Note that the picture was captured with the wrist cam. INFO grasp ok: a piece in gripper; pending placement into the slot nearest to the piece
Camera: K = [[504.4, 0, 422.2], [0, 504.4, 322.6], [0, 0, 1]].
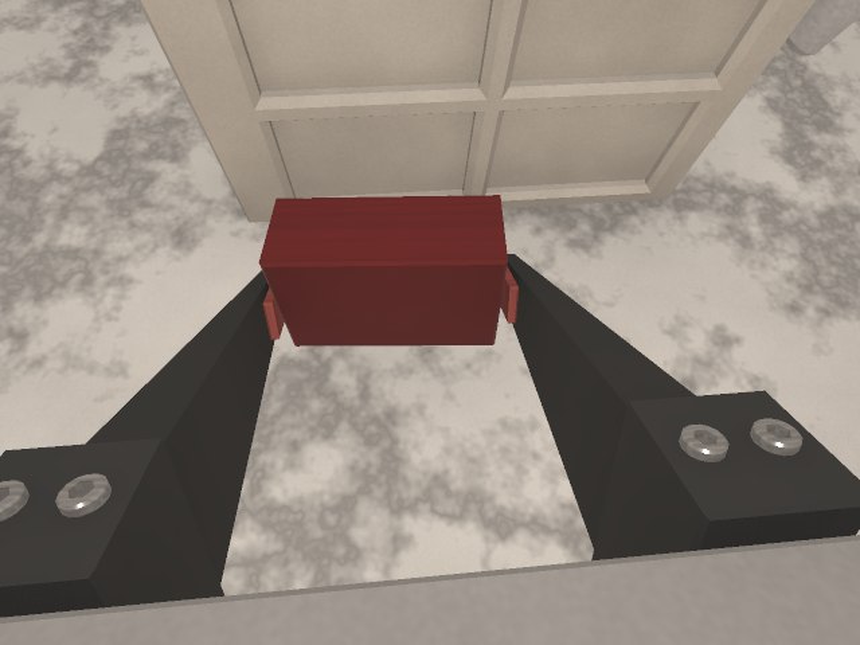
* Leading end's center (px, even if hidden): (393, 243)
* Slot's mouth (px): (377, 167)
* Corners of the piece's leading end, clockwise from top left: (280, 198), (497, 195), (487, 281), (308, 282)
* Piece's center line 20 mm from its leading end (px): (389, 305)
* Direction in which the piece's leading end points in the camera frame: [0.01, -0.81, 0.58]
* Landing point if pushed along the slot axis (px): (385, 145)
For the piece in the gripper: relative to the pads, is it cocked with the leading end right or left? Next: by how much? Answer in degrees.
Right, 6°
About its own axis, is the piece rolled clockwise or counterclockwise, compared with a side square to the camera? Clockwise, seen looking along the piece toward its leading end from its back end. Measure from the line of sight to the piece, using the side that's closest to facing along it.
Counterclockwise
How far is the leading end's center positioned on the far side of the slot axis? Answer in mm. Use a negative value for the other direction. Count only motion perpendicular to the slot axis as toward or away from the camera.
-9
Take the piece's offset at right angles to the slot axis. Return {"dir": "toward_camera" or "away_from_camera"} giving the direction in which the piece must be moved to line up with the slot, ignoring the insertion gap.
{"dir": "away_from_camera"}
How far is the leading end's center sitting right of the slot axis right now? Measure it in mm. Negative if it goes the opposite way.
3
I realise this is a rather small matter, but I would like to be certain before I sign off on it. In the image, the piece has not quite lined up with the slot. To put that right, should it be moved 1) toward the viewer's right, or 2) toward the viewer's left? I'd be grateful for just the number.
2
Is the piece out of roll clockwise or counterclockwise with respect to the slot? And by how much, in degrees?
Counterclockwise, 3°
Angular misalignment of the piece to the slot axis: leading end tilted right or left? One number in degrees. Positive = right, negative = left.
6
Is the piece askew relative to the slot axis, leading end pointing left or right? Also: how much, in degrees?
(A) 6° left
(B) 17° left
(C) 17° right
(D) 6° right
D
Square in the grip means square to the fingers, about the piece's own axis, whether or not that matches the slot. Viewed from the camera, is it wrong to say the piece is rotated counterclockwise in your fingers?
No
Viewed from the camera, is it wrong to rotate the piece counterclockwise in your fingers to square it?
Yes
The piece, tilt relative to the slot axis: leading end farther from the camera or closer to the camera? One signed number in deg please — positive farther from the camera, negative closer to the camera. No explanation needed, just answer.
12
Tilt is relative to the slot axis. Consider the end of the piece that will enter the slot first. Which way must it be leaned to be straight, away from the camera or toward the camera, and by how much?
Toward the camera, 12°
